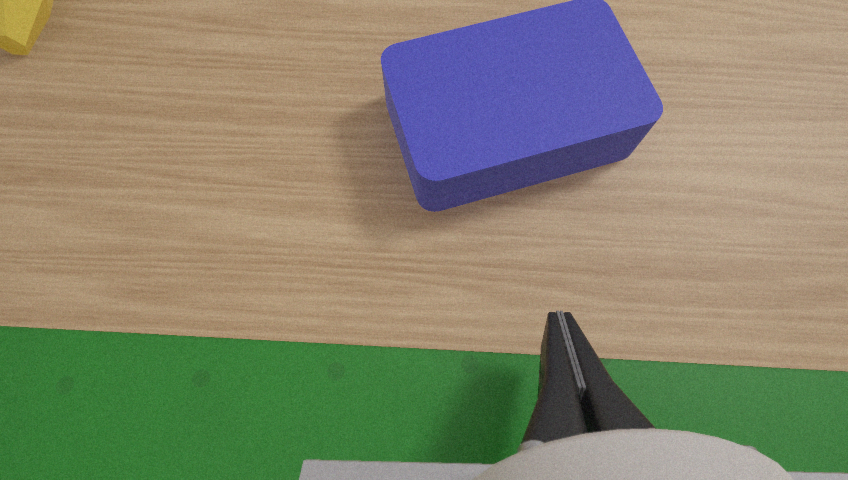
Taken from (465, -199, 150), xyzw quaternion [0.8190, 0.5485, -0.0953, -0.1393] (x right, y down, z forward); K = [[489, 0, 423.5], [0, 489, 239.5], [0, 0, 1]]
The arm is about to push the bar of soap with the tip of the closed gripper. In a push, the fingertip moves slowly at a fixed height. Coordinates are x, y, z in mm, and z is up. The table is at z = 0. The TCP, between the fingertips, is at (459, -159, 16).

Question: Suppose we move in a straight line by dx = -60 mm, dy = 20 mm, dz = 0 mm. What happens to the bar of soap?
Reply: It slides along with almost no turn.
